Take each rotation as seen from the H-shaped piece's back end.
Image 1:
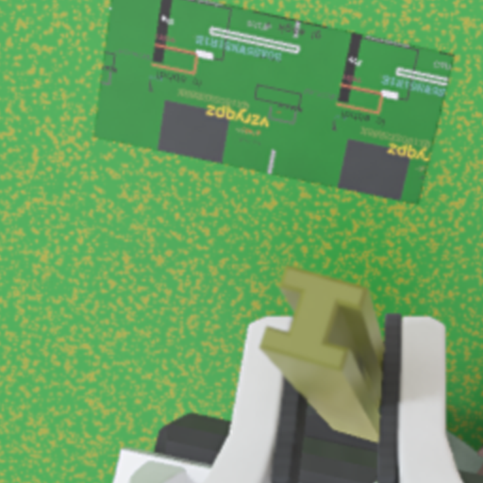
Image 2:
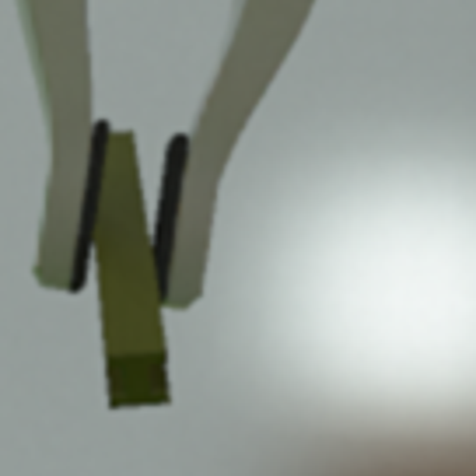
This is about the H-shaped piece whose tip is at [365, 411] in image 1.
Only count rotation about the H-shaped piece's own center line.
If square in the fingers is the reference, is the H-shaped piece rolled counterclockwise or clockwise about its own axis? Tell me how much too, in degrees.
clockwise, 16°
